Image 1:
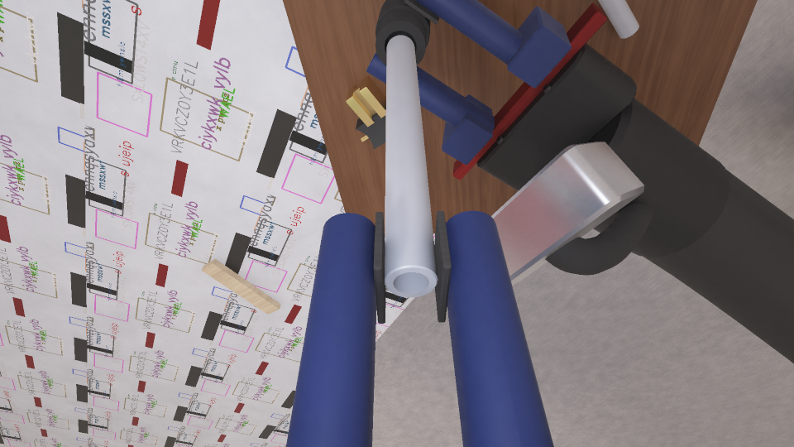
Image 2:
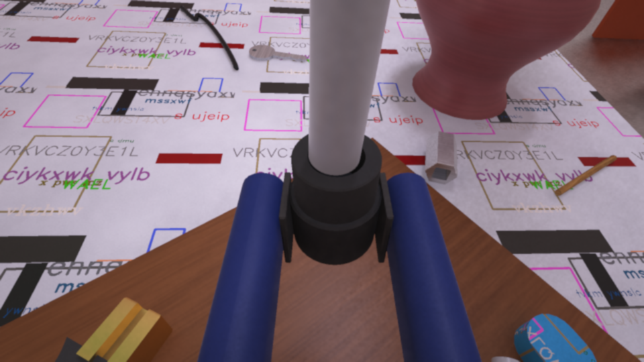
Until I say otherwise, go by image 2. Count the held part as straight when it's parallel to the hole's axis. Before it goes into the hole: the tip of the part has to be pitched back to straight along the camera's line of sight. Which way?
Toward the lens
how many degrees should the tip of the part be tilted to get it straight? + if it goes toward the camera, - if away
+4°
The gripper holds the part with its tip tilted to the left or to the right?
The tip is tilted to the left.
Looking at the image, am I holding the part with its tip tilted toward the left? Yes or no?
Yes
